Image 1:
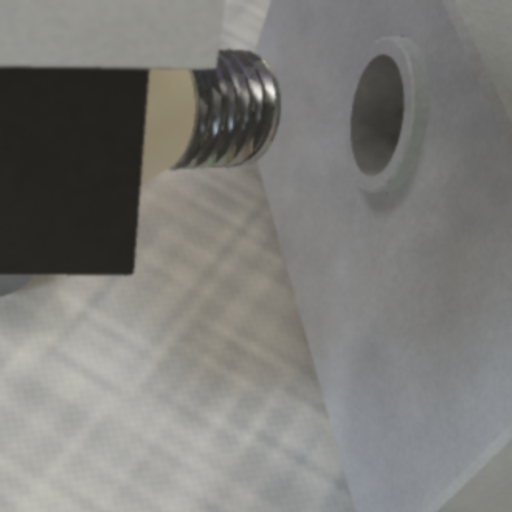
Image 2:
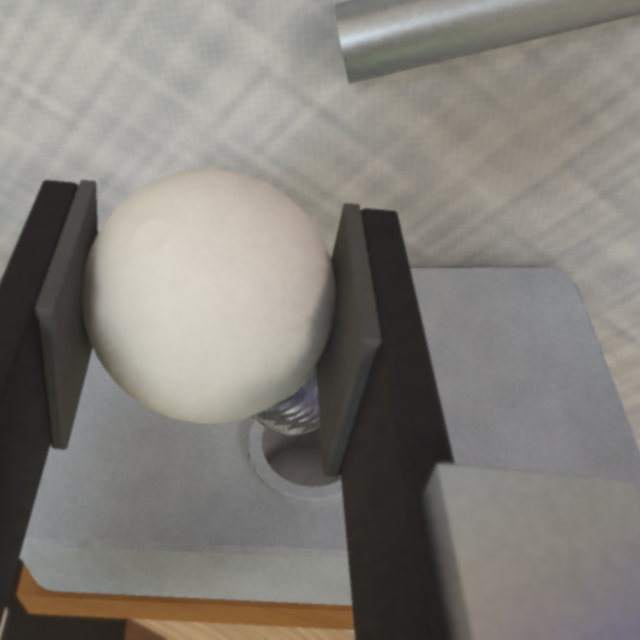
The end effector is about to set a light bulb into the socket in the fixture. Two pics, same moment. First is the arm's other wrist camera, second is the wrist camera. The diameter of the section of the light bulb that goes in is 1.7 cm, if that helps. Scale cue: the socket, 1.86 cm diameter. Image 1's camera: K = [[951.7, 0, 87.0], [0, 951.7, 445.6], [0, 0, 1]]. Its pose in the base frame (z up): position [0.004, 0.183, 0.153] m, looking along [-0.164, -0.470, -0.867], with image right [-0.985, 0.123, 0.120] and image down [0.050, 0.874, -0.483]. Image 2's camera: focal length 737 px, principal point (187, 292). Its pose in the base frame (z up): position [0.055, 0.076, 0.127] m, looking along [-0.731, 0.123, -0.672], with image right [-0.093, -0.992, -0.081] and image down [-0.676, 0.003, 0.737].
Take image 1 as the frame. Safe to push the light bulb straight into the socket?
Not yet. Swing the light bulb's back end 25 degrees further from the camera, pivoting on its leading end. Move the light bulb 0.9 mm toward the bottom of the picture and 5.0 mm further from the camera. Then guide it straight in.
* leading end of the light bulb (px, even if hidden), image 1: (244, 109)
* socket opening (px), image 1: (375, 116)
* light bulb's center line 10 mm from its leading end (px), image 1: (193, 109)
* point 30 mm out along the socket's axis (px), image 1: (195, 115)
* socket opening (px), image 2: (310, 442)
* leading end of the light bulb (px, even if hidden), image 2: (295, 386)
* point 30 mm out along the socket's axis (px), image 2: (315, 344)
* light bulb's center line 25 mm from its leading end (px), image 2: (241, 330)
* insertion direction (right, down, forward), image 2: [0.09, 0.68, 0.73]
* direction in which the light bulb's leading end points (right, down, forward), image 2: [0.42, 0.41, 0.81]
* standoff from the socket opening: 23.9 mm
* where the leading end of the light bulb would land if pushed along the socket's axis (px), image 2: (293, 460)
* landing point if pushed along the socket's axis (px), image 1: (390, 110)
